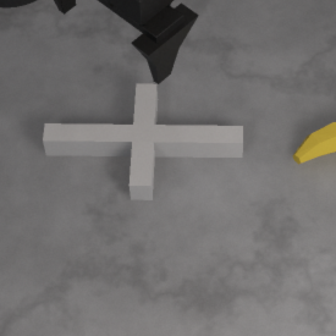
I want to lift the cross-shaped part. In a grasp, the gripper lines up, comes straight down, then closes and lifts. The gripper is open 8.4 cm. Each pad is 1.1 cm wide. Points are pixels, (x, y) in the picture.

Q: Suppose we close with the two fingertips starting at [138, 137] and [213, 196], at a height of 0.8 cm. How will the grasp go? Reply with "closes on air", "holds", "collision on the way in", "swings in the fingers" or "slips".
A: collision on the way in
